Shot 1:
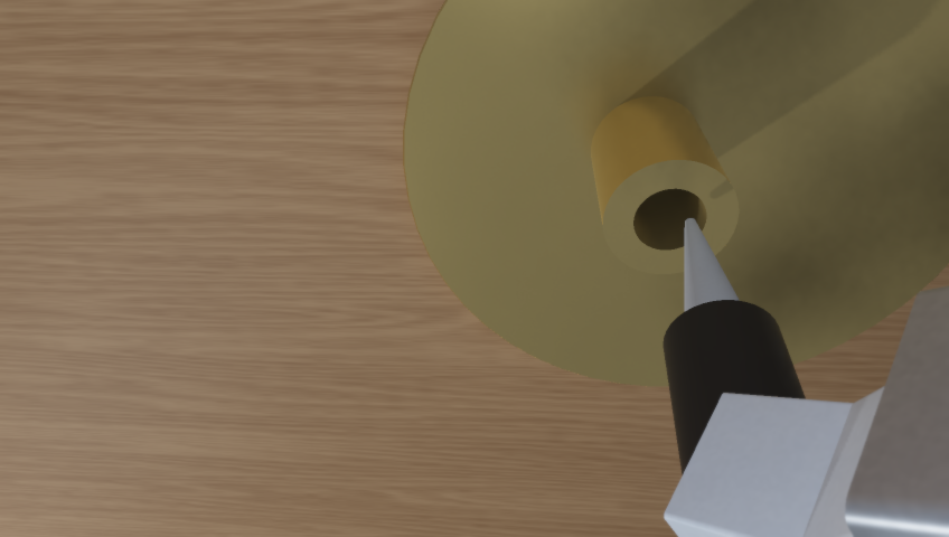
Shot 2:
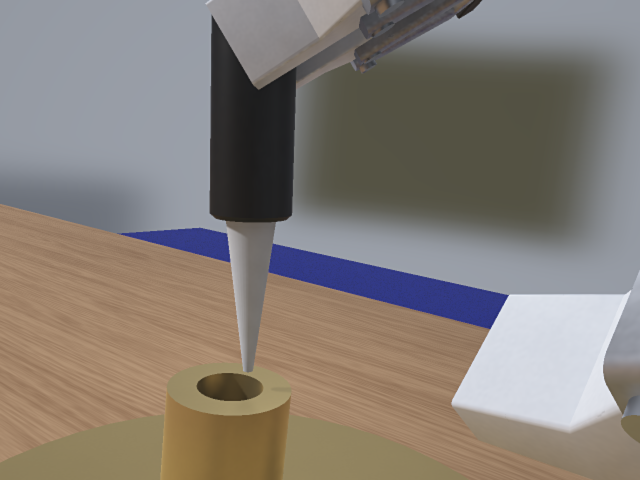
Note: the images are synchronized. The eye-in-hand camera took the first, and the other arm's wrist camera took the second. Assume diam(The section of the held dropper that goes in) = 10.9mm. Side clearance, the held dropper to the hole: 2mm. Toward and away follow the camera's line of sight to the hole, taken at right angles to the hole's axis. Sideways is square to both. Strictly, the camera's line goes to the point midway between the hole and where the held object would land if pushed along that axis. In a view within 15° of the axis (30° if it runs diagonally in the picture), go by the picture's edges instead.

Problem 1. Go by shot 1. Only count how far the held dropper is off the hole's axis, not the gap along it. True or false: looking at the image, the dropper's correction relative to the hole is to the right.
False
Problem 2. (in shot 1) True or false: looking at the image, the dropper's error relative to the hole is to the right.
True
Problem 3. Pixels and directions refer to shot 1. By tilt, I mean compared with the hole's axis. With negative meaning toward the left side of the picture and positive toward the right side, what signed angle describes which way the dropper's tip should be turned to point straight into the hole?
-4°
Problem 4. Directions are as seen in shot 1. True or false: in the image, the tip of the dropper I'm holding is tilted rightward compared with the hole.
True
